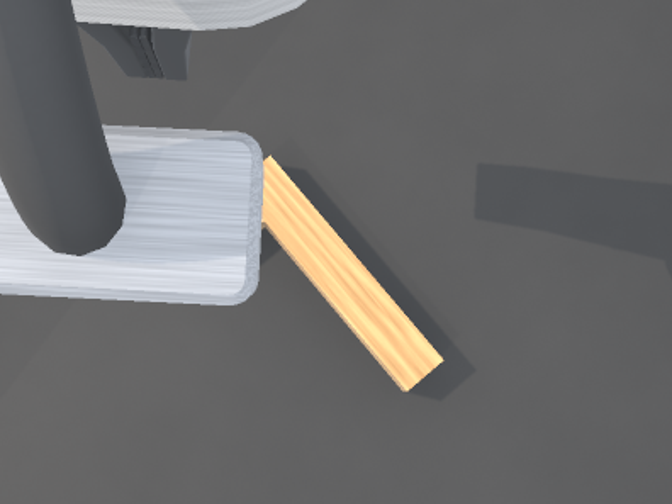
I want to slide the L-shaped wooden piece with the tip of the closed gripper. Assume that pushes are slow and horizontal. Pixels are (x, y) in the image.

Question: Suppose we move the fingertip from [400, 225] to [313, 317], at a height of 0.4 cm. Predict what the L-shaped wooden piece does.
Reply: It slides, and turns clockwise by about 40° (seen from above).
